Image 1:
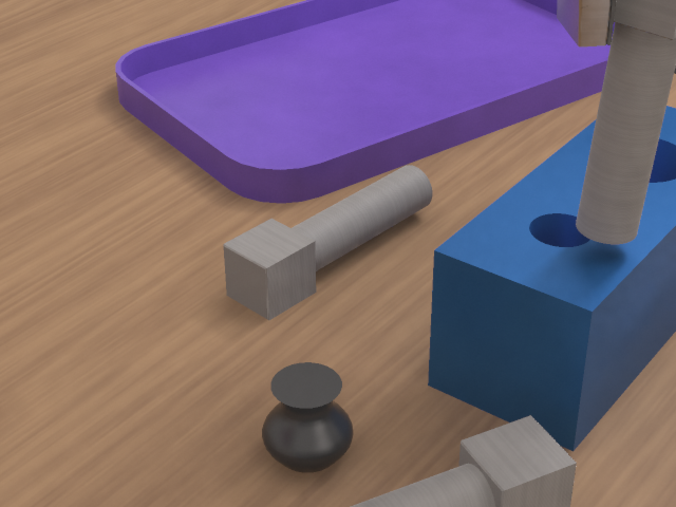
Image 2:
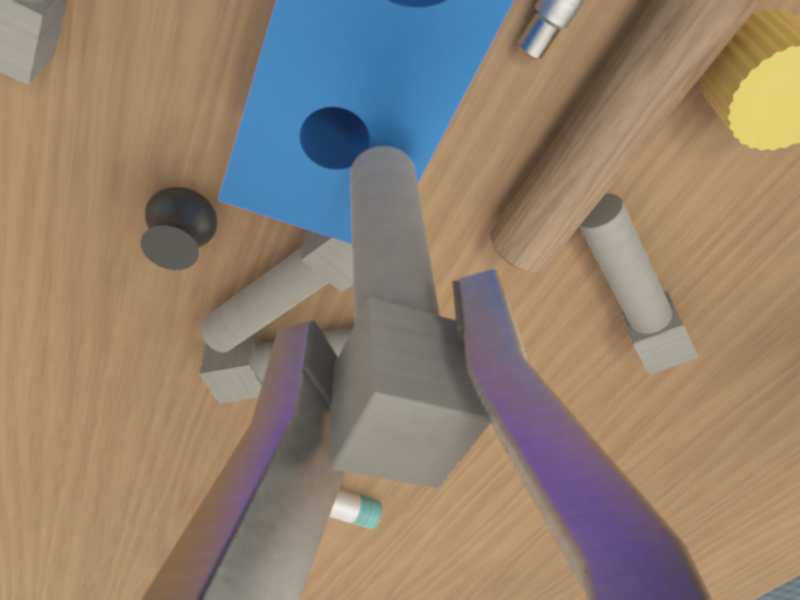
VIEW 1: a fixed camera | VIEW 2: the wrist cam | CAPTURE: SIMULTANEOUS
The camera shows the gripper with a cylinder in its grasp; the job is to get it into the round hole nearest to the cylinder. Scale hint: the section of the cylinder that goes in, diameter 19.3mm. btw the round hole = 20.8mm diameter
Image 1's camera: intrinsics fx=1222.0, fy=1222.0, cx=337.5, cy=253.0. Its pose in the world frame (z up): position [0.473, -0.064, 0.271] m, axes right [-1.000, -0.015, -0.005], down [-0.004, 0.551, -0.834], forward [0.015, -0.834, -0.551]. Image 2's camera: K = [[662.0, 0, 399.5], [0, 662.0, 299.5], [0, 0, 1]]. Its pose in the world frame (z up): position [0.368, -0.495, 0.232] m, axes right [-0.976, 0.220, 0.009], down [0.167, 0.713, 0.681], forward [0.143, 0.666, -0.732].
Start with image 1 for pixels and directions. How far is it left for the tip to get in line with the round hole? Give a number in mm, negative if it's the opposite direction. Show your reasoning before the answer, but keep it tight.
Tip at (606, 228), round hole at (561, 230)
Gap along the axis ≈ 7.6 mm
Pushed straight in, it lands at (603, 248)
Its miss has a component of 44.3 px right
Scale that way ≈ 3.15 px/mm
Offset = 44.3 / 3.15 = 14.1 mm
Final answer: 14.1
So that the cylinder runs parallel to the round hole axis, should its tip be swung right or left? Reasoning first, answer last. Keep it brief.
Tip at (606, 228)
50 mm back along its center line: (637, 83)
If it were straight, that would be at (626, 84)
The difference has a component of 10.9 px right
At about 3.48 px/mm, that's 10.9 / 3.48 = 3.1 mm
Its rear end leans asin(3.1 / 50) = 4° that way, so its tip points left
Final answer: Right
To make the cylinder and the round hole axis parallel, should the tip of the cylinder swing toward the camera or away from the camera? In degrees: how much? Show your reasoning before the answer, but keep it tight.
If it were straight, the cylinder would be seen about 58° from end-on
It's seen about 60° from end-on
Its rear end leans 60 - 58 = 2° away from the camera, so its tip points toward the camera
Final answer: 2° away
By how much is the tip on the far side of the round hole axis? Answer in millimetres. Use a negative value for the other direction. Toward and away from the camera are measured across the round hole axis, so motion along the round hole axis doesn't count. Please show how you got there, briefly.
Image 1: tip at (606, 228), round hole at (561, 230)
Image 2: tip at (382, 175), round hole at (334, 139)
Let g be the gap along the axis, d the offset away from image 1's camera, and s the offset to the right in image 1
s ≈ 14.1 mm
In image 1 it looks 2.1 mm out along the axis: 0.85 g + 0.53 d - 0.01 s = 2.1
In image 2 it looks 8.2 mm out along the axis: 0.5 g - 0.85 d - 0.16 s = 8.2
Solving: g = 7.5 mm, d = -7.9 mm
Final answer: -7.9
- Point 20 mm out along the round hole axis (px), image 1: (567, 176)
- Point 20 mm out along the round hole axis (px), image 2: (330, 176)
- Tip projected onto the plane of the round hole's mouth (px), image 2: (383, 162)
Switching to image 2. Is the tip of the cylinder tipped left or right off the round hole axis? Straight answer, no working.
Left
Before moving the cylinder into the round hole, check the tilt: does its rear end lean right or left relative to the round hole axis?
Right
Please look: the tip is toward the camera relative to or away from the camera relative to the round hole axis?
Away
